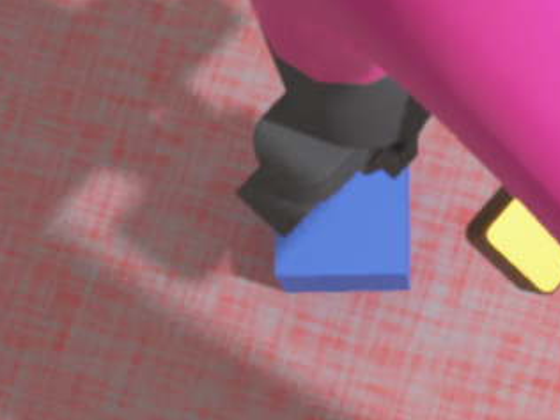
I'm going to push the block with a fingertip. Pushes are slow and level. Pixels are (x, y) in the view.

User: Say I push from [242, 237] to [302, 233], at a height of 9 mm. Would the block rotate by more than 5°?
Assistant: No
